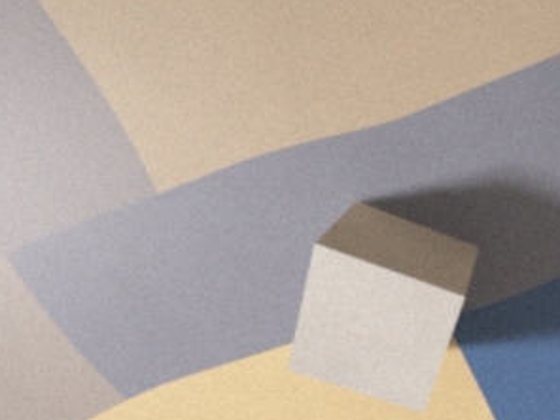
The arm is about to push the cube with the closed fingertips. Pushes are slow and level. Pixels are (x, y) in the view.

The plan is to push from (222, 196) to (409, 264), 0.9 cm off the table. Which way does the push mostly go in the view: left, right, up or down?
right

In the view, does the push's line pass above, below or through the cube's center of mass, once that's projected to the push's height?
Above it

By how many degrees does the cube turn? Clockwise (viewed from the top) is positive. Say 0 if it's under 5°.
68
